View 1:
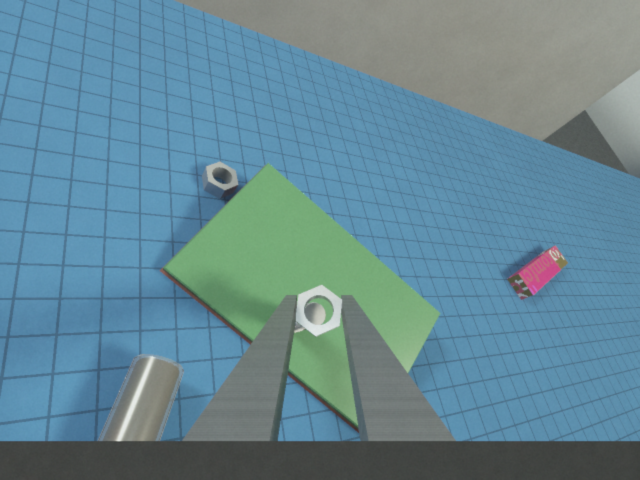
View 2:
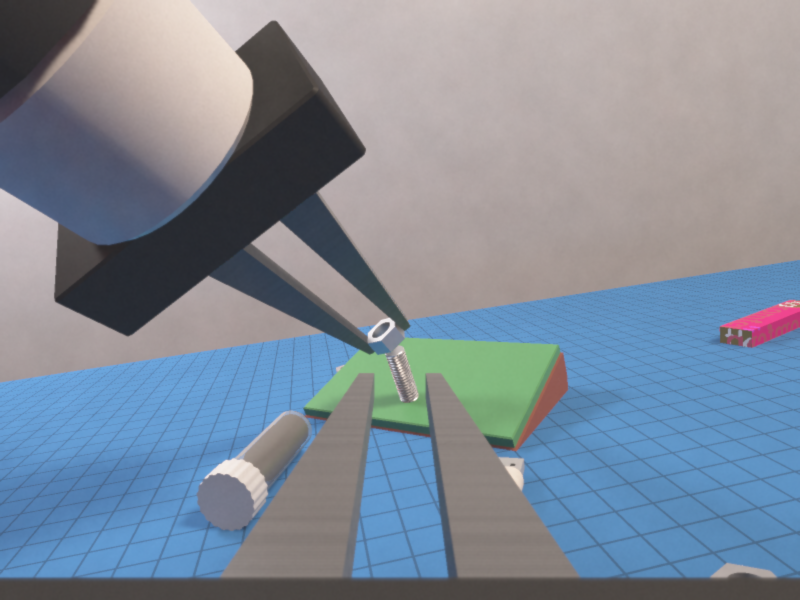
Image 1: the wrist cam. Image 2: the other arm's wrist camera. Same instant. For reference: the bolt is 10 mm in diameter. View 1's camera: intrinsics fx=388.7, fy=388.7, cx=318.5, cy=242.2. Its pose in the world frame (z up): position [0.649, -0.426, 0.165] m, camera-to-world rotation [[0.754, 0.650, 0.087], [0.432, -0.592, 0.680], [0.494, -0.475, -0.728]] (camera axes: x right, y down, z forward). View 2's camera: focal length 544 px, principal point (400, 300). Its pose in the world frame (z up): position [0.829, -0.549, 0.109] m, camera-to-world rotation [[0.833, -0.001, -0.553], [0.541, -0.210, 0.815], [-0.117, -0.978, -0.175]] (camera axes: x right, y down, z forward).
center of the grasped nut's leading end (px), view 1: (318, 312)
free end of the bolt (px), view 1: (314, 314)
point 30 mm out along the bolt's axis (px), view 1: (345, 304)
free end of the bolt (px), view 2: (394, 350)
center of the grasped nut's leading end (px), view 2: (391, 341)
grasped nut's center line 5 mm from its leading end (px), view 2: (385, 334)
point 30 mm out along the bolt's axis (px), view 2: (376, 296)
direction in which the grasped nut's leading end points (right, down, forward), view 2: [0.58, 0.71, 0.40]
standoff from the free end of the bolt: 4.9 mm
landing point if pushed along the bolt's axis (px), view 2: (394, 350)
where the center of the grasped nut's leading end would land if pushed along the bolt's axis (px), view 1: (314, 313)

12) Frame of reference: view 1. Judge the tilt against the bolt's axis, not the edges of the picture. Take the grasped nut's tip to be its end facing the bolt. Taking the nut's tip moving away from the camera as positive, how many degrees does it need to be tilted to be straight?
-19°

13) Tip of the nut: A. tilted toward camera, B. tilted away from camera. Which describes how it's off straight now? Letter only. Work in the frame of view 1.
B

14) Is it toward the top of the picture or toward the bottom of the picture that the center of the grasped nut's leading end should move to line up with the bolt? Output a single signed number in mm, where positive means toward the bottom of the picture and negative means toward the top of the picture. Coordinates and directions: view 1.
0.2

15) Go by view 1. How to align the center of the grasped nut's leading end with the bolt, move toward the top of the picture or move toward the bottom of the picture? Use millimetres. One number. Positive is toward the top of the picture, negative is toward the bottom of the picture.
-0.2
